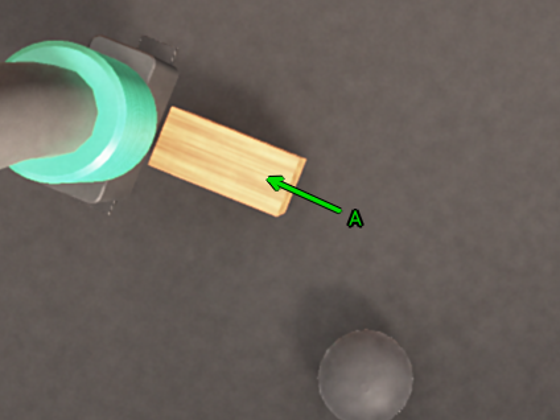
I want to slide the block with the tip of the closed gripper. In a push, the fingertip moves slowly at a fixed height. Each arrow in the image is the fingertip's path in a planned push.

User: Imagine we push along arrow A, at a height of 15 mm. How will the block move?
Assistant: It slides along with almost no turn.
